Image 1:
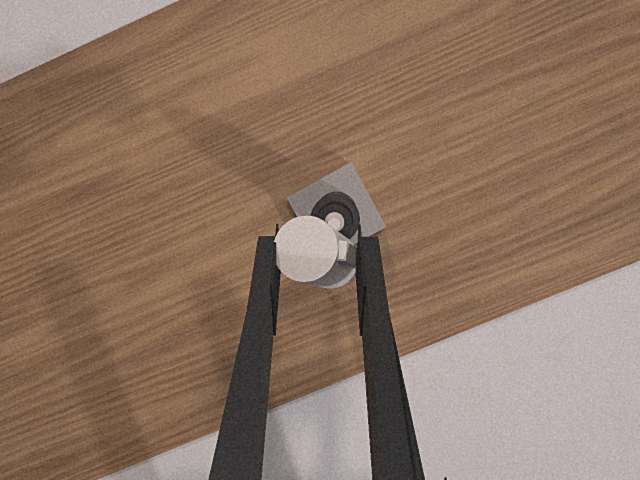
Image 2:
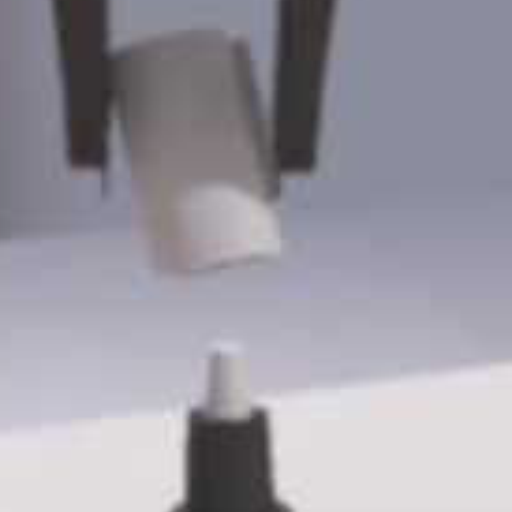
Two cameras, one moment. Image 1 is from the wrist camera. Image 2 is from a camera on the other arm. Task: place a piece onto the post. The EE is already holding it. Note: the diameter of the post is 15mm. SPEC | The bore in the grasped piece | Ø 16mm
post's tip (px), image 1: (334, 224)
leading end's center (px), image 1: (330, 260)
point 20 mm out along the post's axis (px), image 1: (333, 228)
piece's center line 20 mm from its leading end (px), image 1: (316, 253)
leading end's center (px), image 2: (218, 266)
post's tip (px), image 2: (225, 346)
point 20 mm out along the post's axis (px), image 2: (222, 219)
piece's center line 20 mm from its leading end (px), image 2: (187, 135)
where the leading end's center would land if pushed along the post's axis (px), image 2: (221, 364)
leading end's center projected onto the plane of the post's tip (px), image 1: (331, 255)

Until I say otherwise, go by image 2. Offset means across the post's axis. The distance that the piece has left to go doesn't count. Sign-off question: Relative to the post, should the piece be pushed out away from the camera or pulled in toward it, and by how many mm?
Out away from the camera, 11.4 mm

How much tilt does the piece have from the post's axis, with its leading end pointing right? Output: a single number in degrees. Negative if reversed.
+11.8

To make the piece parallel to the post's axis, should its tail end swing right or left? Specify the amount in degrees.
right, 11.8°

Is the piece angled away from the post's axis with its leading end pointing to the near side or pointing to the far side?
near side

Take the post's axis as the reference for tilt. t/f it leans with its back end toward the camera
false
